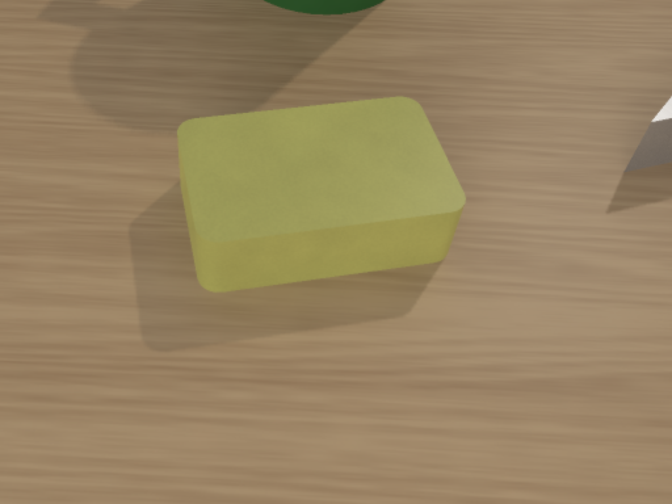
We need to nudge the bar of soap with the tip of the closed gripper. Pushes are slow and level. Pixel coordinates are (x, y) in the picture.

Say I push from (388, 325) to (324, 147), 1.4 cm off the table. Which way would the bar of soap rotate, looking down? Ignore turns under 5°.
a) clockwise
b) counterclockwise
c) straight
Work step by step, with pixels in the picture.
In the picture, it goes mostly up.
The center of mass is at (313, 189). Projected to the push's height, it's at (314, 183).
The push's line passes right of the center of mass.
Pushing up, right of the center of mass, turns it counterclockwise.
Answer: b
